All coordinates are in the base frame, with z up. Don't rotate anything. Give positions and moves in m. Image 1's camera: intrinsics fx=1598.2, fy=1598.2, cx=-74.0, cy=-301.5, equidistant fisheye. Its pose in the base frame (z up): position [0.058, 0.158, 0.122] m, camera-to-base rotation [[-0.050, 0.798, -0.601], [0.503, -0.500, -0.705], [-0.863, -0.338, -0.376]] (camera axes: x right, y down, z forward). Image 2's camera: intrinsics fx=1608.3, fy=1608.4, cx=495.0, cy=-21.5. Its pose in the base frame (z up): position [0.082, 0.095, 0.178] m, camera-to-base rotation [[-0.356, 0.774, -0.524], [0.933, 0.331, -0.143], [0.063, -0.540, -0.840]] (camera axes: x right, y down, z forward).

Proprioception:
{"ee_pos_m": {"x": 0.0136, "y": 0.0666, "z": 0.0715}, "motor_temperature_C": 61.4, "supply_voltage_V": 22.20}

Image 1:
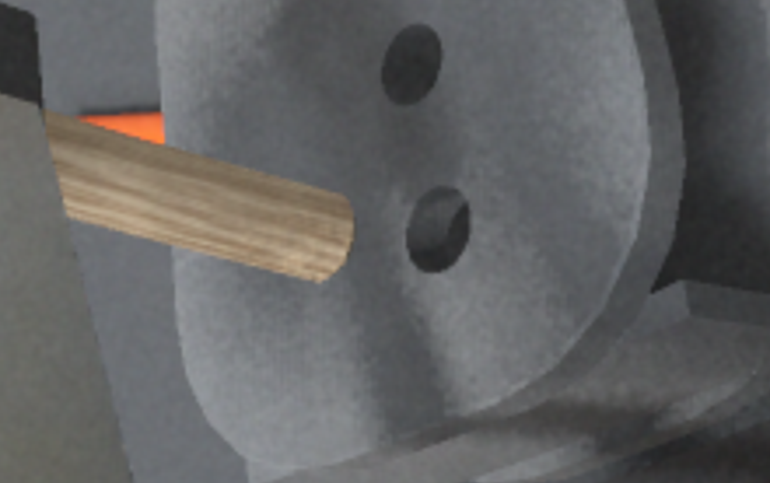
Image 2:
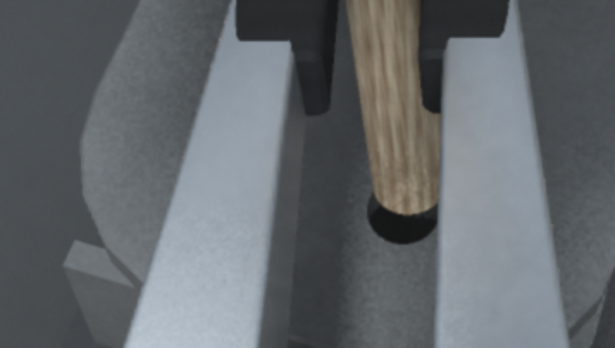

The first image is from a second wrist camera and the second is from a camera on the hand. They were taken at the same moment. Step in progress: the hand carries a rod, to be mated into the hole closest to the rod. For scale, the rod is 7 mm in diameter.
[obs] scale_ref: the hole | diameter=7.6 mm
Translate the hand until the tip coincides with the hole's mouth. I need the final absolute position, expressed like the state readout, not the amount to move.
{"x": 0.0100, "y": 0.0646, "z": 0.0574}
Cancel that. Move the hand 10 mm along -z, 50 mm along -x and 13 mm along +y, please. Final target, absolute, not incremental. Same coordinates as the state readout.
{"x": -0.0364, "y": 0.0796, "z": 0.0615}
